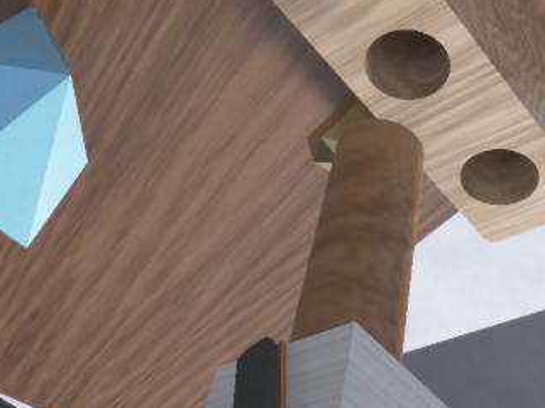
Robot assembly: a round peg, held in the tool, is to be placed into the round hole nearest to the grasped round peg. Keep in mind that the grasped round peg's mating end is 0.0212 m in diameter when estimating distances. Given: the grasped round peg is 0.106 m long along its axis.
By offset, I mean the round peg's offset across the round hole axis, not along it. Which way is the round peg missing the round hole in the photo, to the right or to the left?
It's missing it to the left.
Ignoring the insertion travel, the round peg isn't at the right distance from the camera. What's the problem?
It's too far from the camera.
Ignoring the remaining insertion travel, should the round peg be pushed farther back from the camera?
No.
